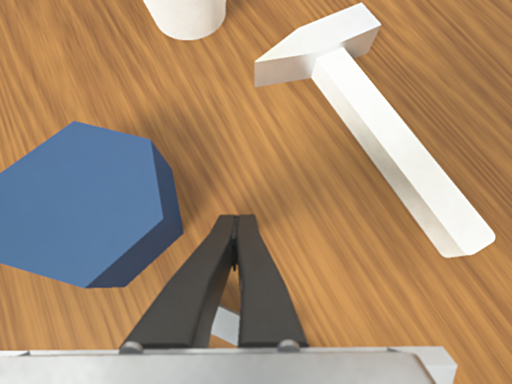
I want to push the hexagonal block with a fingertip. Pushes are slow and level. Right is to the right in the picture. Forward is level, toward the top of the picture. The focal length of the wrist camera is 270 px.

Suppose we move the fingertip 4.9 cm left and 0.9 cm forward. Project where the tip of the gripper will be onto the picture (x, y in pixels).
[153, 212]

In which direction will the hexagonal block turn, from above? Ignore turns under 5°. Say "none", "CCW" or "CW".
none
